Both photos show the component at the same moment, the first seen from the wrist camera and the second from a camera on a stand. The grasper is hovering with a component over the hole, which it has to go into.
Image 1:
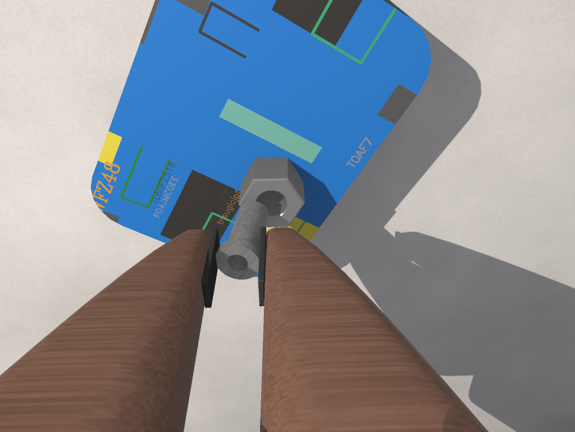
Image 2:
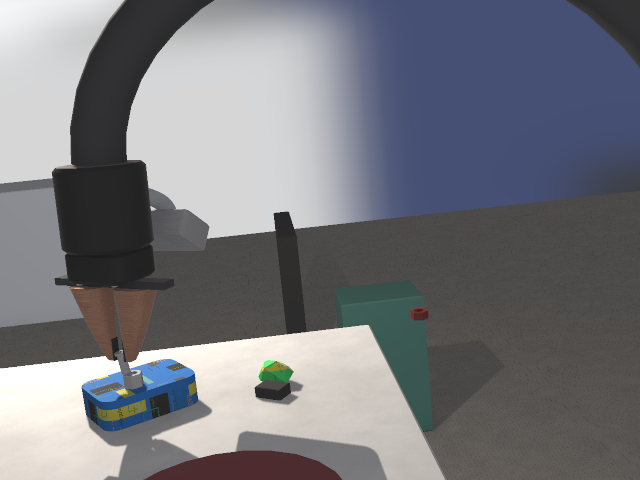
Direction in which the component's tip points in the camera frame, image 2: [0.23, 0.96, 0.16]
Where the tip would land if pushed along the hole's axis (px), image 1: (254, 211)
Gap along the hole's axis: 0.7 mm
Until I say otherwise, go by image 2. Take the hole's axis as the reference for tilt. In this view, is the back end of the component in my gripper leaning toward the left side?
Yes
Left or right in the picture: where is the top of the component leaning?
Left
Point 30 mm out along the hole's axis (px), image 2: (126, 337)
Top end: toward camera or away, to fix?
toward
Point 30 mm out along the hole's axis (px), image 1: (268, 292)
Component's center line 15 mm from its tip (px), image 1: (240, 253)
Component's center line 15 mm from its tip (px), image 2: (121, 355)
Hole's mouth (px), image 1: (271, 204)
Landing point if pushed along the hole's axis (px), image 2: (126, 373)
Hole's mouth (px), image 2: (132, 373)
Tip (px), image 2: (126, 372)
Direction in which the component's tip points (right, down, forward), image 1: [0.13, -0.58, 0.80]
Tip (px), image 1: (254, 213)
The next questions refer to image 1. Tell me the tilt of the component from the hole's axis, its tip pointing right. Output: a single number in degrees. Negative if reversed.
8
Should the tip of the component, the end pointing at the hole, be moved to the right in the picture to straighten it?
No
